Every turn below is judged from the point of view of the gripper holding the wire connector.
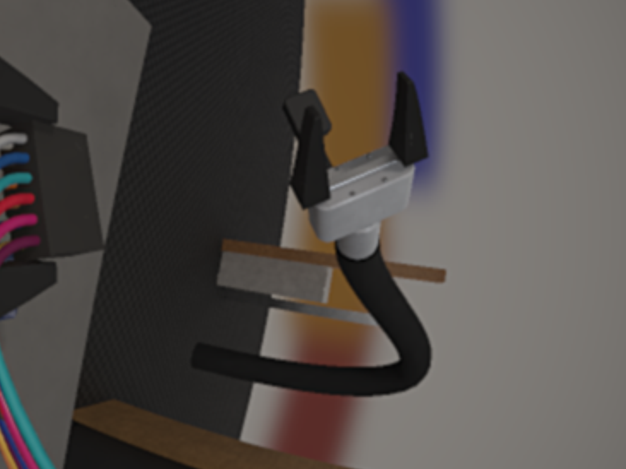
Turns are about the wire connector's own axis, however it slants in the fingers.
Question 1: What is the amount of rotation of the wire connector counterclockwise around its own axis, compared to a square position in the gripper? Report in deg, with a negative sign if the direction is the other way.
11
